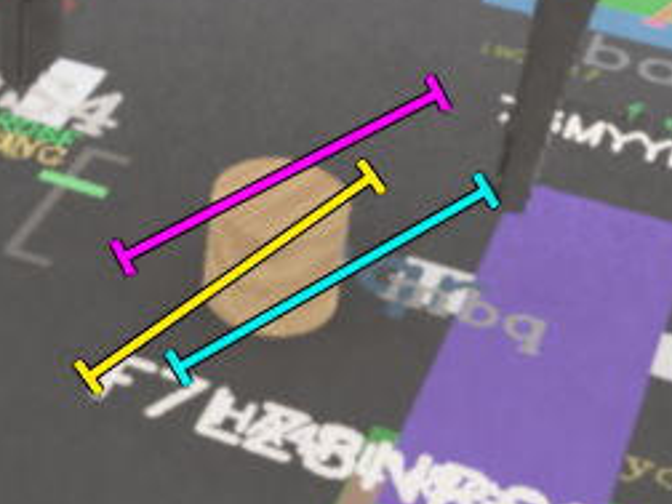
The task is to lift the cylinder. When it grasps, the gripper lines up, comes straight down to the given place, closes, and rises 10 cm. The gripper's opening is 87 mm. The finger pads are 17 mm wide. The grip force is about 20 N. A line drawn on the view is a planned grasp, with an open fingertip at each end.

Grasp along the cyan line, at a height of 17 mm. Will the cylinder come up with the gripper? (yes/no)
no
